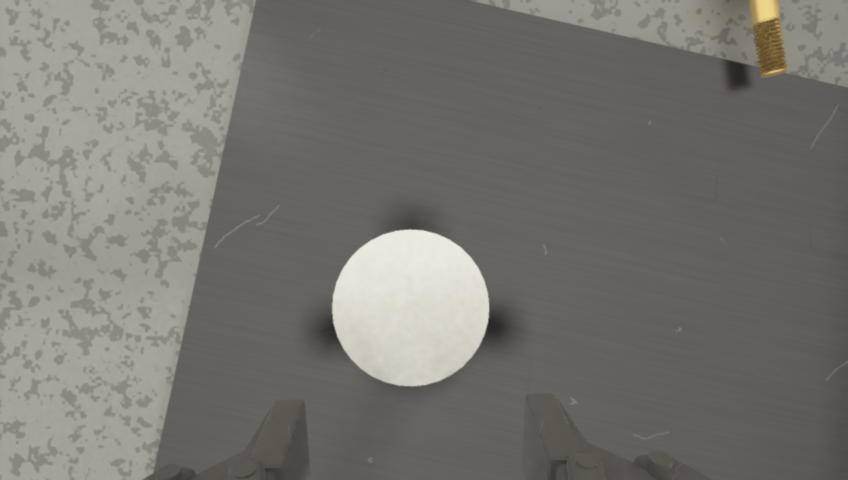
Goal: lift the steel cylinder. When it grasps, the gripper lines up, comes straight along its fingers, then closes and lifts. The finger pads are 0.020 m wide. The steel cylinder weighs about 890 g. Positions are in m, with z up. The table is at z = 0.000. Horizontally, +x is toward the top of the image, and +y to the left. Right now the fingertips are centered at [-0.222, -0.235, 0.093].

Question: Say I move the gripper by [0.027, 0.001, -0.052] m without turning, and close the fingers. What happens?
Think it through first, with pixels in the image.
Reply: Open fingertips: [333, 305] and [491, 301]
Their height above the table: 0.040 m
Way in: clear.
The fingers overlap it by 0.024 m from their tips.
Width at the pads: 0.048 m
Once gripped, the pads press on it head-on.
Weight: about 890 g
Center of mass: [411, 297]
The pads can hold that.
Answer: It's held firmly, and lifts cleanly.

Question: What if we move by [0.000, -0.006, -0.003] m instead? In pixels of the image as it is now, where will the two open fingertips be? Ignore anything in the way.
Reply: [332, 433] and [542, 428]

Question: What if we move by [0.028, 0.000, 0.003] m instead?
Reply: [306, 329] and [525, 324]
